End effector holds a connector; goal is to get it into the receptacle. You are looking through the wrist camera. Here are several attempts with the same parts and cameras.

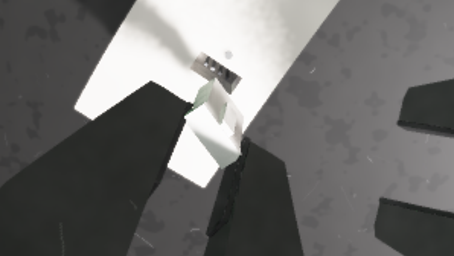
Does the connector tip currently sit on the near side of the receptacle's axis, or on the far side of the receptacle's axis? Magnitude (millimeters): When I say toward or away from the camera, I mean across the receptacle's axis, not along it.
3.2 mm to the far side
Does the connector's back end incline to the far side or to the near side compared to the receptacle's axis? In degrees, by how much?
1° to the near side
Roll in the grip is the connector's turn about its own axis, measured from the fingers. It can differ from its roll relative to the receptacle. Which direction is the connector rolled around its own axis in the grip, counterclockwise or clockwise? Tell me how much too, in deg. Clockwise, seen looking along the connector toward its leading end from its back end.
22° clockwise
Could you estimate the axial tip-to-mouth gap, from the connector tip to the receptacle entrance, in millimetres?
9.5

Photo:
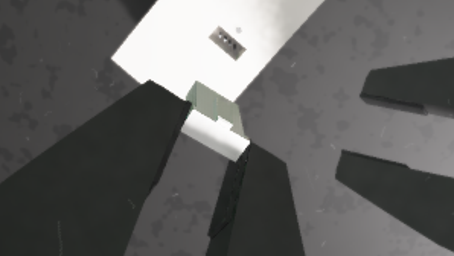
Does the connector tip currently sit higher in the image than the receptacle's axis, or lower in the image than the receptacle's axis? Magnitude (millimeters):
2.2 mm lower
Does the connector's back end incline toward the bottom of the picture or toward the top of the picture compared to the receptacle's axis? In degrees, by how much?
3° down
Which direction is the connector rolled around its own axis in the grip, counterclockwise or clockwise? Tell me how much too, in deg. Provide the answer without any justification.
0°
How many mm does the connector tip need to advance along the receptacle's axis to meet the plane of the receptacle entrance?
Unclear from nearly end-on: roughly 46 to 64 mm. A side view would help.

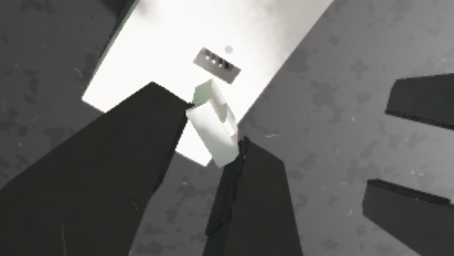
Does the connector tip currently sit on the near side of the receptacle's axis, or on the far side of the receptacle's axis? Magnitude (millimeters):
0.3 mm to the far side
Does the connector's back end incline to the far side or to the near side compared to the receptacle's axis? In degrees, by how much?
12° to the near side
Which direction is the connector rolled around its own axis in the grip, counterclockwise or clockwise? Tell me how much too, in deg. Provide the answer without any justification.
28° clockwise
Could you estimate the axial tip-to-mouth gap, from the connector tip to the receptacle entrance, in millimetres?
17.6

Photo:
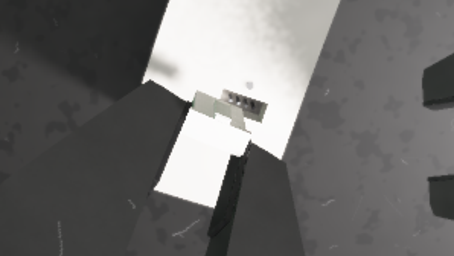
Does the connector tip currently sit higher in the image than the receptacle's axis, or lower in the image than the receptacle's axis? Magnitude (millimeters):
2.6 mm higher
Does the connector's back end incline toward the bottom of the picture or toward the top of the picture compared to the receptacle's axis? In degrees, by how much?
0°
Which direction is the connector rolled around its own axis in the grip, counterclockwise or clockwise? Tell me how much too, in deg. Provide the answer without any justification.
10° counterclockwise
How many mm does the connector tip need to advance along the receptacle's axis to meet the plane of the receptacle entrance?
Unclear from nearly end-on: roughly 8 to 22 mm. A side view would help.

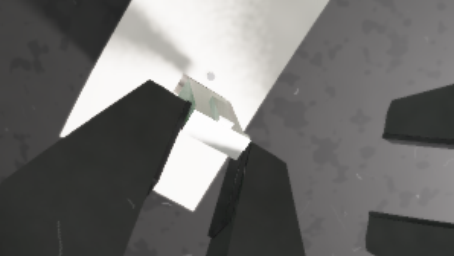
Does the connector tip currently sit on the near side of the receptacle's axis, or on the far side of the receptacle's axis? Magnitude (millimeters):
2.4 mm to the near side
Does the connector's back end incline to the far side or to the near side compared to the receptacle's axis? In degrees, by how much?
2° to the far side
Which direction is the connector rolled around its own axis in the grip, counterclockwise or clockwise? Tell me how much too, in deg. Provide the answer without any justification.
0°
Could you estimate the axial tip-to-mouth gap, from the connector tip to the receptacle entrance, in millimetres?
8.5

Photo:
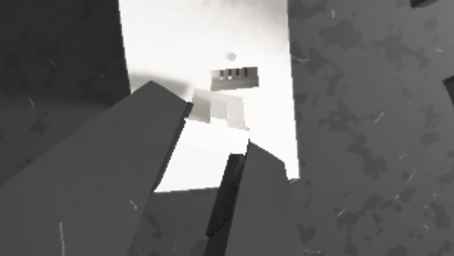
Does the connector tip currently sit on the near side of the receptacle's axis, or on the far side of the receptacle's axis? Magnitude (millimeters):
2.6 mm to the far side
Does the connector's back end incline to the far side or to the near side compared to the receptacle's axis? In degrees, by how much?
0°
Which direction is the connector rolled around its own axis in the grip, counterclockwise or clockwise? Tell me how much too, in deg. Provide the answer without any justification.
22° counterclockwise
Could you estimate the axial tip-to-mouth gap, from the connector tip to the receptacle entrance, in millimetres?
8.5

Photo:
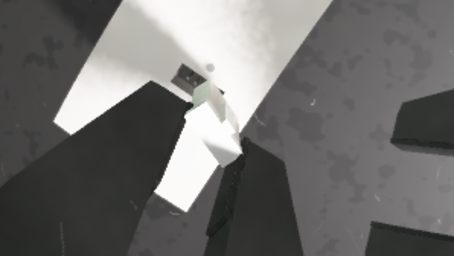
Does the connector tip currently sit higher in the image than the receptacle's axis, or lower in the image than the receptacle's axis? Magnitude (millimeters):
3.2 mm lower
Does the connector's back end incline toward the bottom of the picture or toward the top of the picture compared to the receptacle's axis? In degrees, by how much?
4° down
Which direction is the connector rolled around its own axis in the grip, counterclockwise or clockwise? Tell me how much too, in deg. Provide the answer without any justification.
23° clockwise
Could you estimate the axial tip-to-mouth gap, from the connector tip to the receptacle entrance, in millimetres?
2.2

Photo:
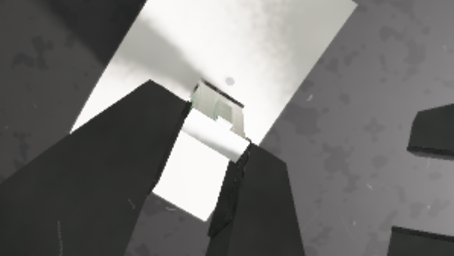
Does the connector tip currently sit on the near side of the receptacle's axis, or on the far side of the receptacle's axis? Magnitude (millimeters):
0.0 mm
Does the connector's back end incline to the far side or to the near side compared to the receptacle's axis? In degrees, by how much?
0°
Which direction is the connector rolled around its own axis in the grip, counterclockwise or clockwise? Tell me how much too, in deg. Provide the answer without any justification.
0°
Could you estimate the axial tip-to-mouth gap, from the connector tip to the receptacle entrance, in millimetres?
1.7
